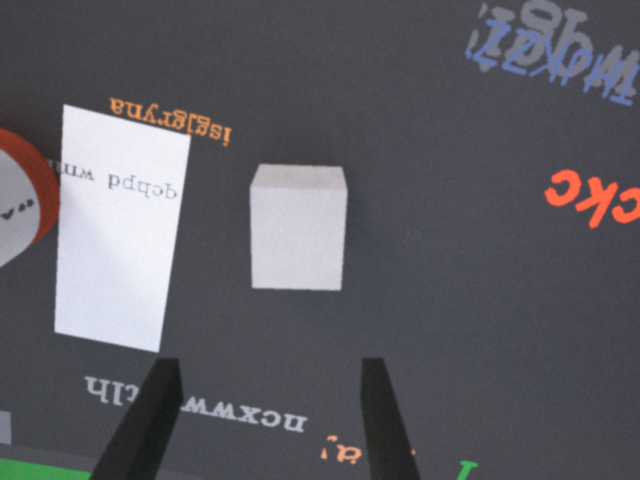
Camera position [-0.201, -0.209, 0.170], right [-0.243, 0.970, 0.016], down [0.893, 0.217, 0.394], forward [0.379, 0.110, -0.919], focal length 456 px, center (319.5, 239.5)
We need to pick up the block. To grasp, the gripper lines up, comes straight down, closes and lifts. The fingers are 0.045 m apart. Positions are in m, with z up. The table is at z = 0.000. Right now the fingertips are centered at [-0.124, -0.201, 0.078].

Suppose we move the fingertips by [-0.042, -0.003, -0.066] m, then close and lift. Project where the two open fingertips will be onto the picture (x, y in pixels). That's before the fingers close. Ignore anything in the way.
[237, 156] and [366, 156]

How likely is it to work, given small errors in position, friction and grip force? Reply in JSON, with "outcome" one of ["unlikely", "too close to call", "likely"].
{"outcome": "too close to call"}
